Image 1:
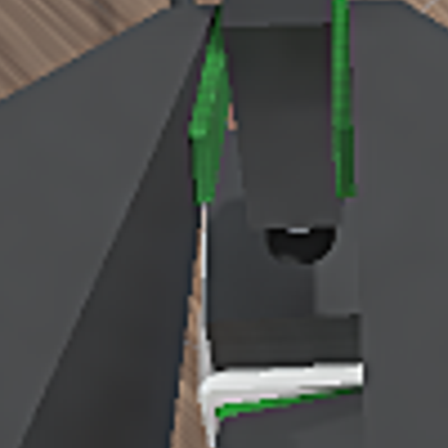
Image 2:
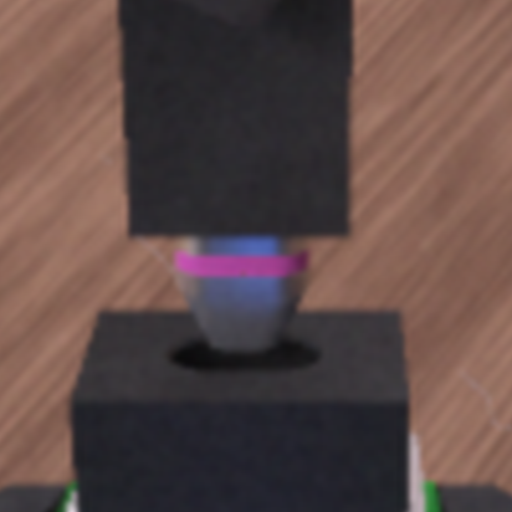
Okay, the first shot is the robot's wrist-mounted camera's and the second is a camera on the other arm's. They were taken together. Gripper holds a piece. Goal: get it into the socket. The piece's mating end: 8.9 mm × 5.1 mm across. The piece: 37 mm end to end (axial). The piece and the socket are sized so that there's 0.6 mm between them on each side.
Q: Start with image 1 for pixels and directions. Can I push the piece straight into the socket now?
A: Yes. It's lined up and straight, so slide it straight in.
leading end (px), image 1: (299, 213)
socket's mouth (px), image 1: (299, 217)
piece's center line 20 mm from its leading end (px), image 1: (288, 88)
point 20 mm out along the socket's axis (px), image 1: (288, 93)
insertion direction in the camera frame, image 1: [-0.01, 0.65, 0.76]
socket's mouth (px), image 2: (245, 353)
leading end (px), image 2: (244, 343)
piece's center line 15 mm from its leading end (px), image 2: (240, 124)
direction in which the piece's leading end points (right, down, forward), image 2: [0.00, 0.91, 0.43]
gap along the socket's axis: 1 mm
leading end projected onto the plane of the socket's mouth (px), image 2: (245, 353)
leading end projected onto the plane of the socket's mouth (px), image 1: (299, 217)
